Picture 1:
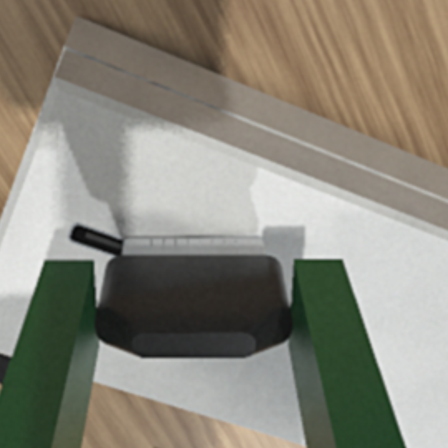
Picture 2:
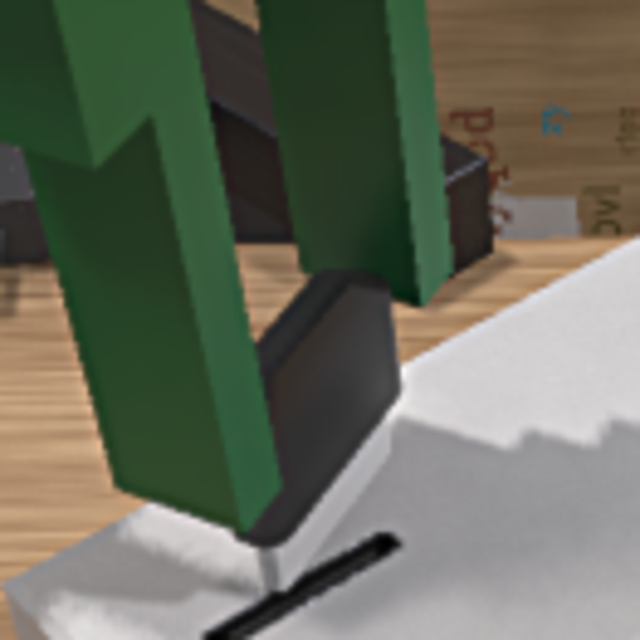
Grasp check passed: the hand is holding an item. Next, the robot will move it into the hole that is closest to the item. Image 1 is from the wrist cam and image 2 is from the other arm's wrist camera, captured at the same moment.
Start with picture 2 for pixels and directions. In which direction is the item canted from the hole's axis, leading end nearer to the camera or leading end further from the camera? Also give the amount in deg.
3° further

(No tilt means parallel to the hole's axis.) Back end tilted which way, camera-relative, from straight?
Toward the camera.

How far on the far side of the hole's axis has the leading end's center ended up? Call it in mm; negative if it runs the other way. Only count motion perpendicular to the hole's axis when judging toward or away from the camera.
12.1

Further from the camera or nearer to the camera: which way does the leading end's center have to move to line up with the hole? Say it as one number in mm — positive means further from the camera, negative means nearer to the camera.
-12.1

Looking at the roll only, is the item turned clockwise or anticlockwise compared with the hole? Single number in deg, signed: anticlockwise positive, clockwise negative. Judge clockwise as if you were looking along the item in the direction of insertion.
23

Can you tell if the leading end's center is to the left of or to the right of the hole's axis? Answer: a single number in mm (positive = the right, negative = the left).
5.2

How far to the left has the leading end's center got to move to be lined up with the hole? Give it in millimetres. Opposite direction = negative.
5.2
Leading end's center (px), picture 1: (193, 245)
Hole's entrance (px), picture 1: (137, 254)
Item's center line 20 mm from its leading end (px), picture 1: (193, 294)
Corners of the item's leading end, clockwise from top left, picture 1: (123, 237), (264, 237), (263, 253), (124, 253)
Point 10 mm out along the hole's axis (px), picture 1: (137, 276)
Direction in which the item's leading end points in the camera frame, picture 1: [-0.01, -0.44, 0.90]
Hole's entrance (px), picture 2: (303, 590)
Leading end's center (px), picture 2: (329, 515)
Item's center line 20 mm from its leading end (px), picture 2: (312, 415)
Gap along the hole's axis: 2.3 mm
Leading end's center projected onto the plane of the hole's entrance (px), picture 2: (330, 526)
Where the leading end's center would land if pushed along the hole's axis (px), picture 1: (193, 241)
